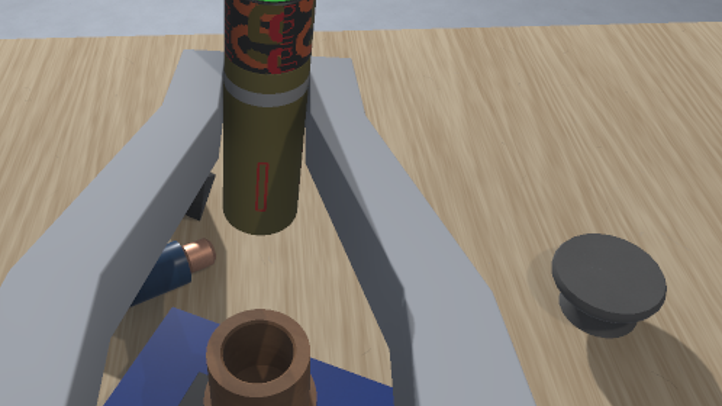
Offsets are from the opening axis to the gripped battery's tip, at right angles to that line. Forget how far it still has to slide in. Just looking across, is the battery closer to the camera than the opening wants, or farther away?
farther away
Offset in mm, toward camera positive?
-7.6 mm
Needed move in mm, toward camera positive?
7.6 mm
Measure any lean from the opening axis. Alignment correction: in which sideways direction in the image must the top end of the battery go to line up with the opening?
Left
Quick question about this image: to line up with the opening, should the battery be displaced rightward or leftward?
It should be displaced leftward.
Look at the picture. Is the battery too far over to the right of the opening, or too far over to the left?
right
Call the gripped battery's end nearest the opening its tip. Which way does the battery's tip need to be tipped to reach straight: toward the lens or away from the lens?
Toward the lens, by 3°.
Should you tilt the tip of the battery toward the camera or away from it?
toward
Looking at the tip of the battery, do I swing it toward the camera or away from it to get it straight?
Toward
